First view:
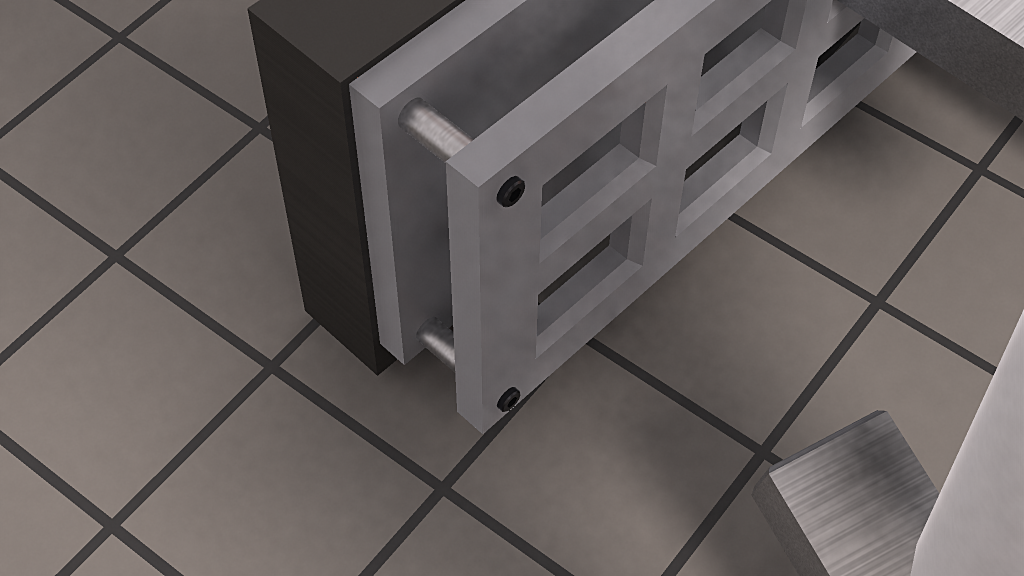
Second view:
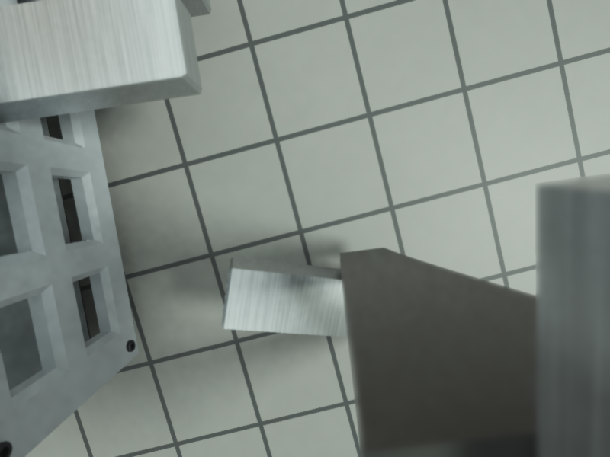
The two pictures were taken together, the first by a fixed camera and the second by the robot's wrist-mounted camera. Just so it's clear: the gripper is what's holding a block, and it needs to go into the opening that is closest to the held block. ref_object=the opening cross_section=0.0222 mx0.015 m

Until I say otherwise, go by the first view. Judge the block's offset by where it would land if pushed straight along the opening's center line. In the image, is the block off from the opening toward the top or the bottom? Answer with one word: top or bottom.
top
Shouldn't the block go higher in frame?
No
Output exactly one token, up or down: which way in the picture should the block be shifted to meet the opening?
down
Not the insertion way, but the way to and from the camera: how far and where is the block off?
0.8 mm too close to the camera
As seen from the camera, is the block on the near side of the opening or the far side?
near
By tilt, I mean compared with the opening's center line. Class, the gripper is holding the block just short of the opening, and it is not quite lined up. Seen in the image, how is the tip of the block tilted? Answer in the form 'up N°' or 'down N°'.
up 20°
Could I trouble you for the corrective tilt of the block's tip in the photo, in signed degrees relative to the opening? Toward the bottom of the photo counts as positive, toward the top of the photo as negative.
+20°
